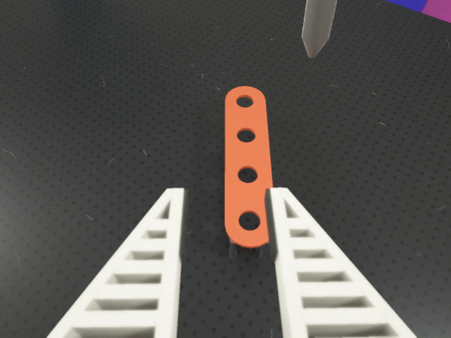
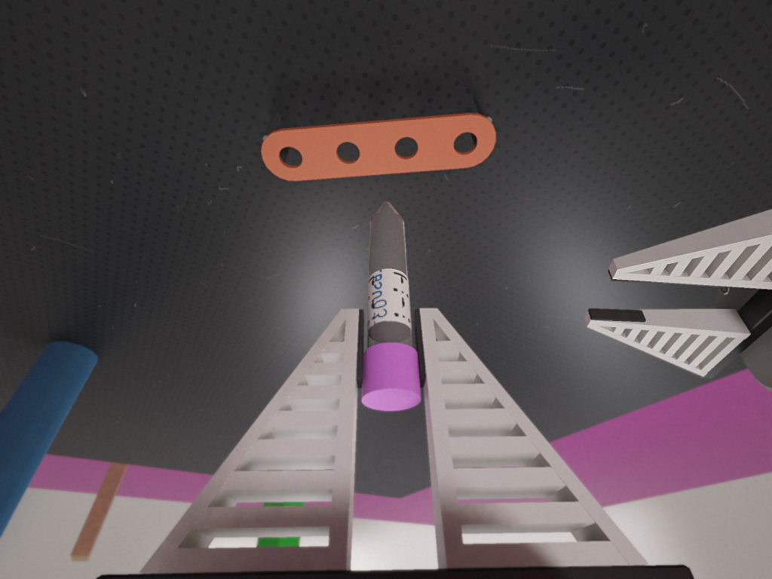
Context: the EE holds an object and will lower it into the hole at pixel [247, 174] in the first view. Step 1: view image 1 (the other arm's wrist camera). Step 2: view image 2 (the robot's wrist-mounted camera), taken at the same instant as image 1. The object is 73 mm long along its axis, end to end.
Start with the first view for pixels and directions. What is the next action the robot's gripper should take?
Swing the object's back end 3 degrees to the right, pivoting on its leading end. Shift the object 23.4 mm to the left and 15.9 mm toward the viewer. Then slide it straight in.
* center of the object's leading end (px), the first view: [311, 56]
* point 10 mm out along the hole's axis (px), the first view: [248, 166]
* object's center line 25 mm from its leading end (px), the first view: [320, 6]
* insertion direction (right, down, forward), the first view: [0.01, 0.54, 0.84]
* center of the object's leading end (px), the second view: [386, 204]
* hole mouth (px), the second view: [406, 148]
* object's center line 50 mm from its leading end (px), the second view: [389, 320]
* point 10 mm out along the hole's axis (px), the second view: [407, 157]
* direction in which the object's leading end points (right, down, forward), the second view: [-0.02, -0.79, 0.61]
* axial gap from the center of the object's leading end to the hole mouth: 87.6 mm
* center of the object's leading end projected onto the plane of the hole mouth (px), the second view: [383, 102]
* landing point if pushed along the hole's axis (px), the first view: [285, 161]
